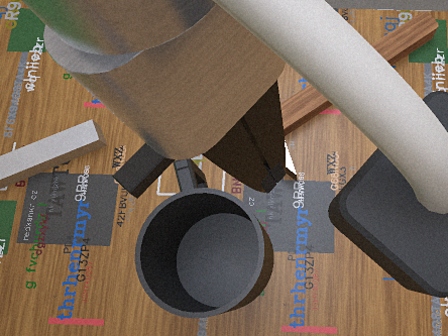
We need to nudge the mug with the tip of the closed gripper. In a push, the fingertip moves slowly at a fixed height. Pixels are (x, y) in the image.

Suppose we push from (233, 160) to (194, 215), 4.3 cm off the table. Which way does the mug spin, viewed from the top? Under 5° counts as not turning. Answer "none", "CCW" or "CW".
CCW
